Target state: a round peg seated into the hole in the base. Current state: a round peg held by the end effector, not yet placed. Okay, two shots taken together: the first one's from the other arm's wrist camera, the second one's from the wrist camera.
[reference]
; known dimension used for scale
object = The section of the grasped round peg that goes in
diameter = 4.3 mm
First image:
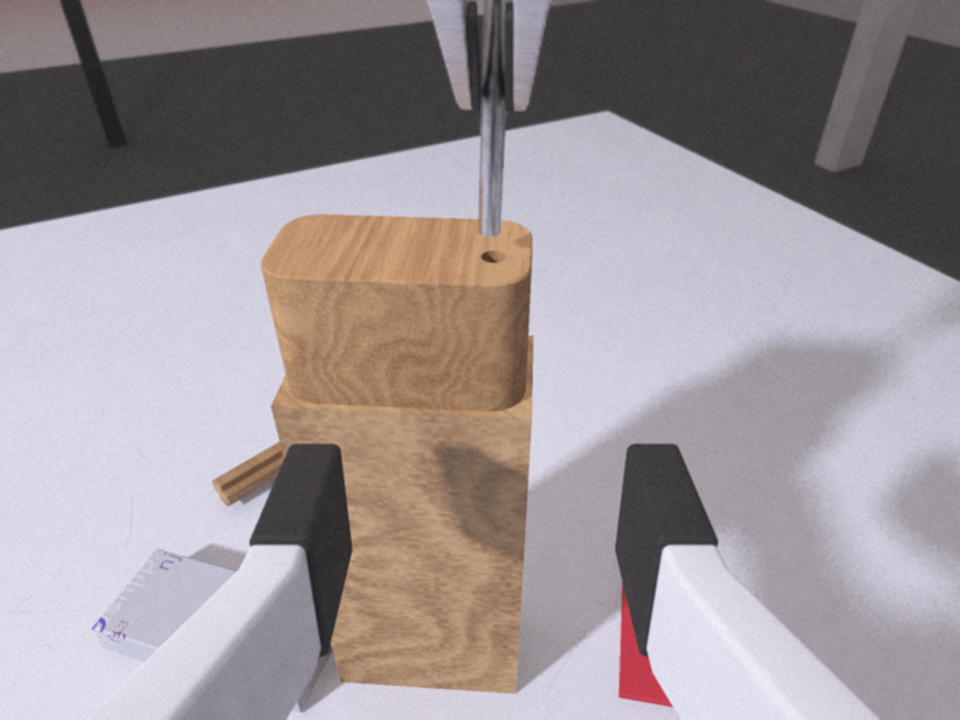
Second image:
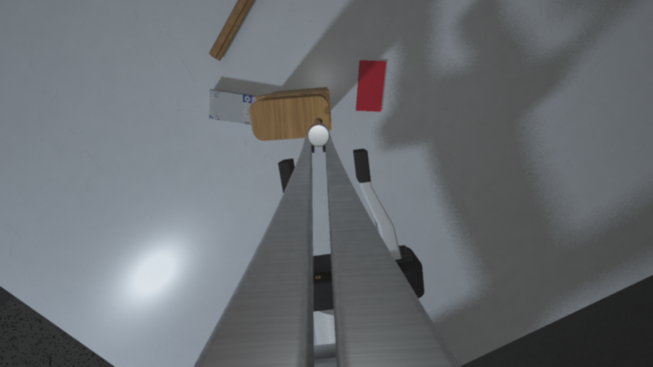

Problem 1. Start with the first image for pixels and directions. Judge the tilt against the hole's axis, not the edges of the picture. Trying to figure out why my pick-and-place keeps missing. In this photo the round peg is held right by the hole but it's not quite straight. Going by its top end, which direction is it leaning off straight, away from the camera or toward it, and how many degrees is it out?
Away from the camera, 3°
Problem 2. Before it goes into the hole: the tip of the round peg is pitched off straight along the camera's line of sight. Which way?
Toward the lens
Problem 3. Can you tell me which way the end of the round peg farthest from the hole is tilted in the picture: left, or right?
Right
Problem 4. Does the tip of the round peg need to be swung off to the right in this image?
Yes.
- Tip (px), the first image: [489, 231]
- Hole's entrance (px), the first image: [493, 256]
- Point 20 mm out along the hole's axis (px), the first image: [494, 156]
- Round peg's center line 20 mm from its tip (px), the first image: [493, 124]
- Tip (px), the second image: [317, 122]
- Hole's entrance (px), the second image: [318, 121]
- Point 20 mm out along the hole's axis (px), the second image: [318, 126]
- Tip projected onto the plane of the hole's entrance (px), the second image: [317, 121]
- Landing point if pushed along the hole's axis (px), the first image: [489, 256]
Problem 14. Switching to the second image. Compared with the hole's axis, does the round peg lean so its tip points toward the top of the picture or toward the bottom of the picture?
Down
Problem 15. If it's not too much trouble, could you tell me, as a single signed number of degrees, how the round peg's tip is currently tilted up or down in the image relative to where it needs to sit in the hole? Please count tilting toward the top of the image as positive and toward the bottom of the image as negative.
-3°
